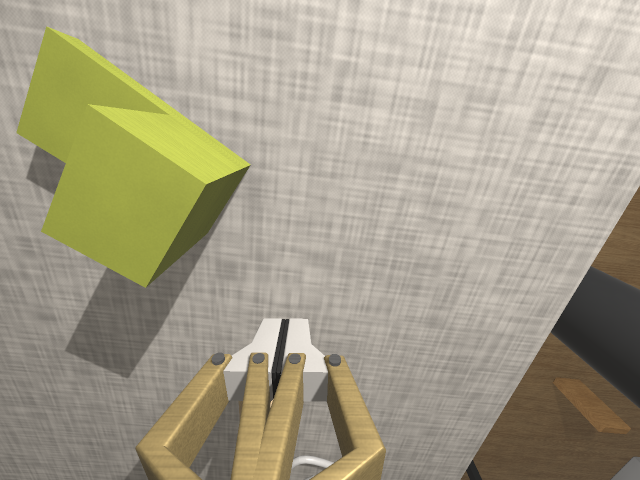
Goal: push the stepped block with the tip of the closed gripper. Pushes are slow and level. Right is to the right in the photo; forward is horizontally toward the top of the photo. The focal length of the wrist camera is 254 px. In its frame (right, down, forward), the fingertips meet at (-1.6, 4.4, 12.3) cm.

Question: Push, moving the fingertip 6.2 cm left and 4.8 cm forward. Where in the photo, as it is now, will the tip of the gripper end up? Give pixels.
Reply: (128, 239)

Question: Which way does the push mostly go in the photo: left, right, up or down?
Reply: left

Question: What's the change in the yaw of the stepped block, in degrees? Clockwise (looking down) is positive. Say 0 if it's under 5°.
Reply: 31
